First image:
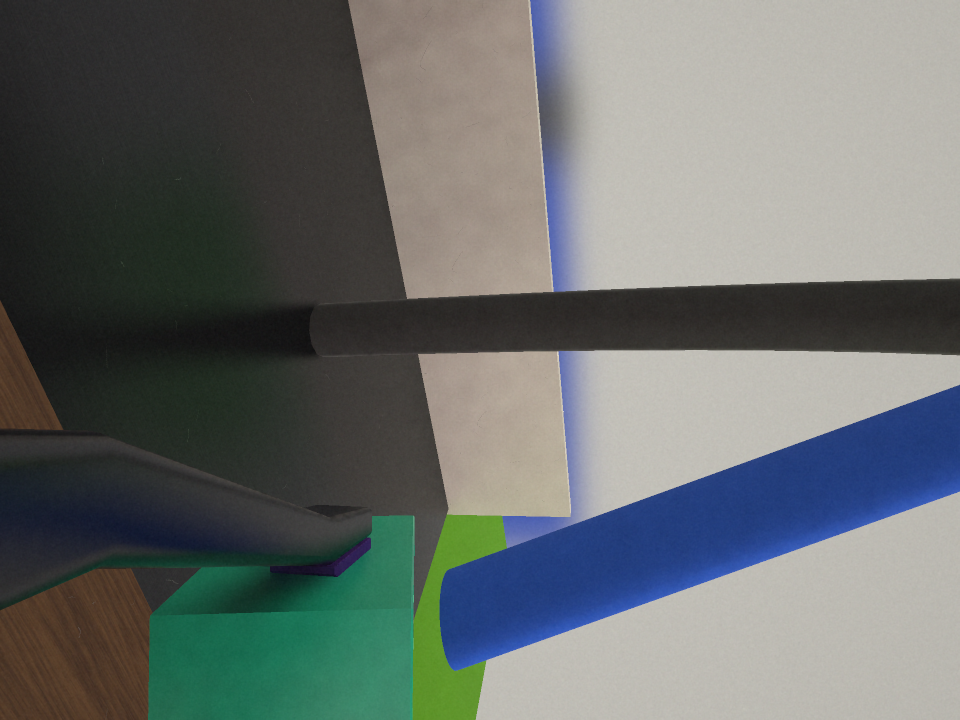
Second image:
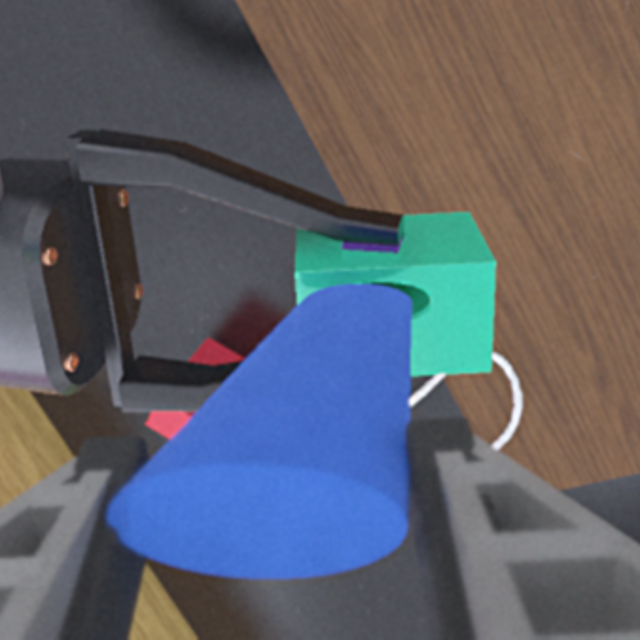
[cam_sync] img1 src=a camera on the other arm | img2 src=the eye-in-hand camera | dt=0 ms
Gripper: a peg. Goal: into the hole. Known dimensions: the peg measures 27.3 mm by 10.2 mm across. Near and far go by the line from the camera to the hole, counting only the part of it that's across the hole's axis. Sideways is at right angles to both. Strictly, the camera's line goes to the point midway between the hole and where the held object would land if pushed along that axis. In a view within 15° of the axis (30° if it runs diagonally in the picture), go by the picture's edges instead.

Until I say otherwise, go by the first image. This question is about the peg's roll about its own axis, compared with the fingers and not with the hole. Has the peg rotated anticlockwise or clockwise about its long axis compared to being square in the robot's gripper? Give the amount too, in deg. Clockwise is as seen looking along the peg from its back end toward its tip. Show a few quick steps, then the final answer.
Across its tip, its midline runs from (442, 582) to (465, 645)
Square in the fingers, that would run from (441, 583) to (465, 645)
So it's rolled about 1° clockwise
Answer: 1 degree clockwise
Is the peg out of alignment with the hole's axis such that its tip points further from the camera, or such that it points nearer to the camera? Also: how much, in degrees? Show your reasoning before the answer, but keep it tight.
If it were straight, the peg would be seen about 93° from end-on
It's seen about 79° from end-on
Its back end leans 93 - 79 = 14° nearer to the camera, so its tip points further from the camera
Answer: 14 degrees further
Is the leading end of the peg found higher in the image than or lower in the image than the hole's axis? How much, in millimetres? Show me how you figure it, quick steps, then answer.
Tip at (453, 614), hole at (413, 626)
Gap along the axis ≈ 6.0 mm
Pushed straight in, it lands at (413, 615)
Its miss has a component of 10.9 px toward the top of the picture
Scale that way ≈ 7.06 px/mm
Offset = 10.9 / 7.06 = 1.5 mm
Answer: 1.5 mm higher
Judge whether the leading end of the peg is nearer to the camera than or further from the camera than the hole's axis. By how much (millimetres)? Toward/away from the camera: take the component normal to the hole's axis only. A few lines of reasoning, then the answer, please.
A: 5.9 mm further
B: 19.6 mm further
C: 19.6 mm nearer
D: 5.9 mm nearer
The first image: tip at (453, 614), hole at (413, 626)
The second image: tip at (356, 304), hole at (374, 304)
Let g be the gap along the axis, d the offset away from the first image's camera, and s the offset downward in the first image
s ≈ -1.5 mm
In the first image it looks 6.0 mm out along the axis: 1.0 g = 6.0
In the second image it looks -4.4 mm across the axis (right is positive): 0.87 d - 0.48 s = -4.4
Solving: g = 6.0 mm, d = -5.9 mm
Answer: D
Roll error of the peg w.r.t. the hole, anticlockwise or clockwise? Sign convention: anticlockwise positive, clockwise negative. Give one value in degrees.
1
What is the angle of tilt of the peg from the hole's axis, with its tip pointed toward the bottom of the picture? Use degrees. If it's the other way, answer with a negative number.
16
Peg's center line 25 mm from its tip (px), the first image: (610, 558)
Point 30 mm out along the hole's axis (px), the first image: (599, 620)
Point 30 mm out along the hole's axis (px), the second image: (386, 374)
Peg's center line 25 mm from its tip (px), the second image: (346, 324)
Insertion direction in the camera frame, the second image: [0.00, -0.36, 0.93]
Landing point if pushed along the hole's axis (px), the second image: (354, 292)
